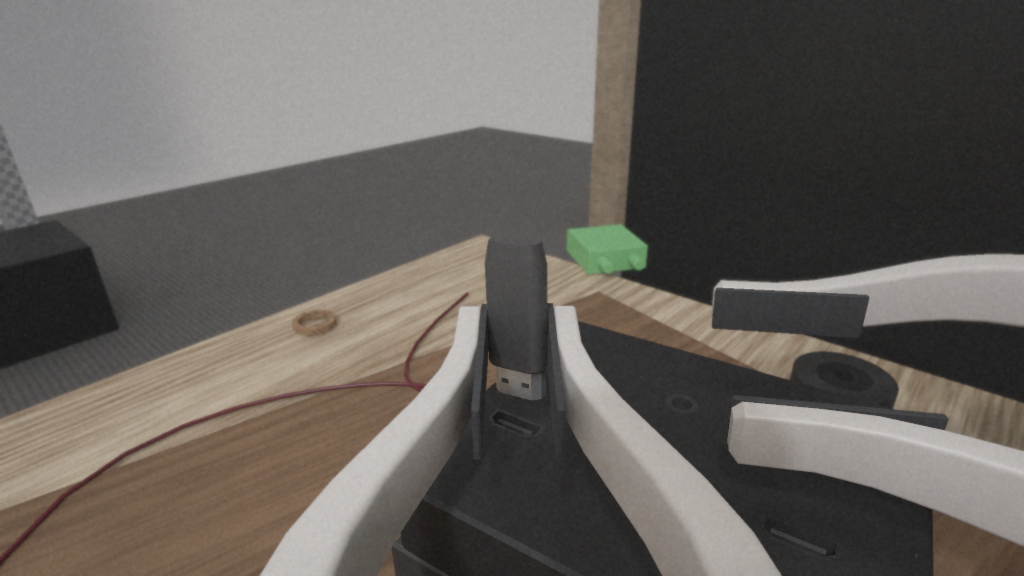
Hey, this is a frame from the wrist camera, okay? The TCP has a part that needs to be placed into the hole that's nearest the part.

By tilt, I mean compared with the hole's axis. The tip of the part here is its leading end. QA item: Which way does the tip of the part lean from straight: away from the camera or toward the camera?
The tip leans 5° toward the camera.

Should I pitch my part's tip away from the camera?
Yes.

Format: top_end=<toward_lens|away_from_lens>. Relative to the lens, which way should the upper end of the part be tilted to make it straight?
top_end=toward_lens

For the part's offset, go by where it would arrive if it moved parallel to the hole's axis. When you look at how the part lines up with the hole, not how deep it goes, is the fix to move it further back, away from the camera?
Yes

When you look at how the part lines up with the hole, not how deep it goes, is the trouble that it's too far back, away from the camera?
No

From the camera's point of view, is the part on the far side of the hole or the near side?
The near side

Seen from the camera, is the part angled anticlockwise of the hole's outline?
Yes

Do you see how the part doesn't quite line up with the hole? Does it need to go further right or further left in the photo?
It needs to go further left.
